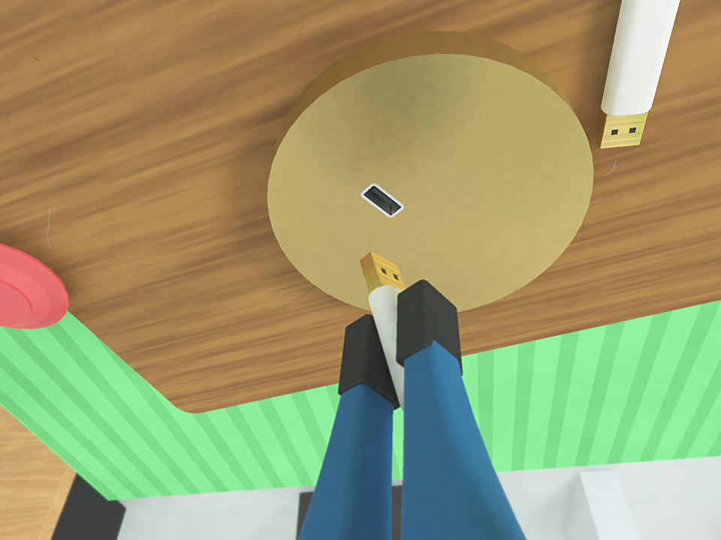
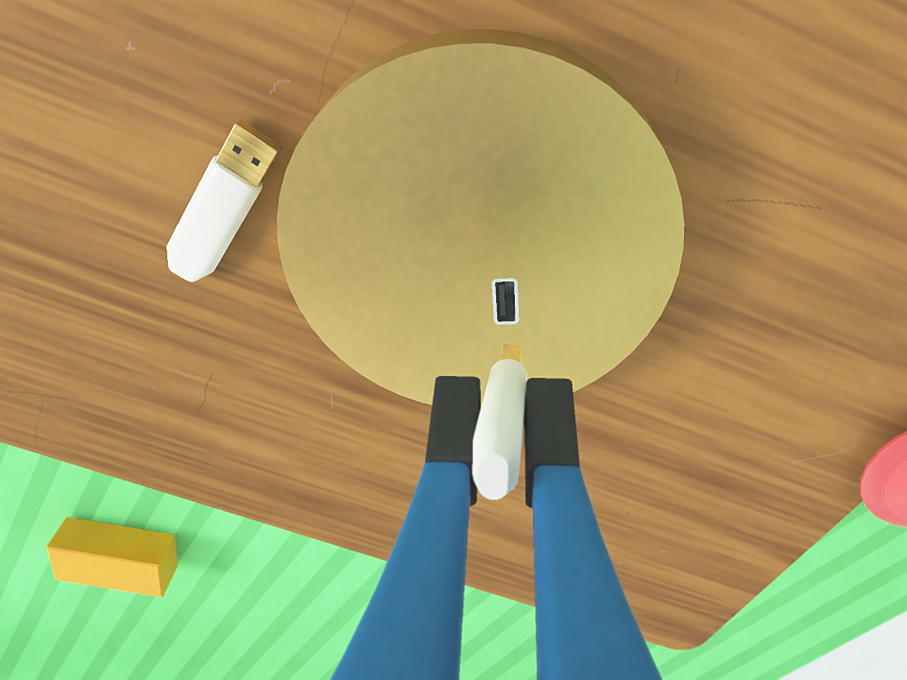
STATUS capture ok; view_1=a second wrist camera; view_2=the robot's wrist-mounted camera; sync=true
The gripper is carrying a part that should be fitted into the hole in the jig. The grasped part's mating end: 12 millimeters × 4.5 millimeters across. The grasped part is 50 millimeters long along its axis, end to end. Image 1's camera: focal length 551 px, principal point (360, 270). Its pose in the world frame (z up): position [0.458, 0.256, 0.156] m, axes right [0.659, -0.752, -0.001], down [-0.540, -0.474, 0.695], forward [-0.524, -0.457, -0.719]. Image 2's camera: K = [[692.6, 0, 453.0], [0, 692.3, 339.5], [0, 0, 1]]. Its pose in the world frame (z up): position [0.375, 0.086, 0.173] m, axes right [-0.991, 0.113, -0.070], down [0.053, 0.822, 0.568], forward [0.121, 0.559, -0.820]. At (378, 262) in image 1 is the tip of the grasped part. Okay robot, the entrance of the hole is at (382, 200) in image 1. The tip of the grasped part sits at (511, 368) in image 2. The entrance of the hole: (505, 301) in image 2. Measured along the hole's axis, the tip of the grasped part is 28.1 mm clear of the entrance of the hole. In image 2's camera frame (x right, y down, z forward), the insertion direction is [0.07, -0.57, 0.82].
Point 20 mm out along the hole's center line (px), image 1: (384, 242)
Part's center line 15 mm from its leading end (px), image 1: (392, 305)
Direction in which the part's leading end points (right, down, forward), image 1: [-0.23, -0.77, 0.59]
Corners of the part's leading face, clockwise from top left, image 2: (502, 343), (522, 344), (520, 392), (501, 391)
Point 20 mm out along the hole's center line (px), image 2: (504, 345)
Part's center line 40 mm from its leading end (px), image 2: (497, 449)
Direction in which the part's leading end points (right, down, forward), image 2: [0.14, -0.32, 0.94]
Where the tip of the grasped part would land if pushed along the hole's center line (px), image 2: (511, 305)
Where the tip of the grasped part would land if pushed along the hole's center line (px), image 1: (376, 202)
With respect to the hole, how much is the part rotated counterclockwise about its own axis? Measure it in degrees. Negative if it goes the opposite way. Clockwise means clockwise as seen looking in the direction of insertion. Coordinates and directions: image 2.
-3
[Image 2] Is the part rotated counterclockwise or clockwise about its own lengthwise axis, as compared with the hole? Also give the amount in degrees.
Clockwise, 3°
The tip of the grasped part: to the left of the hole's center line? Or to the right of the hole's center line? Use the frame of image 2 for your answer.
Right
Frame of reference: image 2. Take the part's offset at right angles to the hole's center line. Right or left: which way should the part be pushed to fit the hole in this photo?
It should be pushed to the left.
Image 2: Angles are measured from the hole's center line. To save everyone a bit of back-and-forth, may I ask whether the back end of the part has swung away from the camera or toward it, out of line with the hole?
Toward
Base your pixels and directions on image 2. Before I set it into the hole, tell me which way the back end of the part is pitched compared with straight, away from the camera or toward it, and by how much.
Toward the camera by 16°
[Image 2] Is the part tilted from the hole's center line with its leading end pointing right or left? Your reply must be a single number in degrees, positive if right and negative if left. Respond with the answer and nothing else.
4
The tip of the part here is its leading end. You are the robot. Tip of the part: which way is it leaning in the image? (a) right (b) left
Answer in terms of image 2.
a
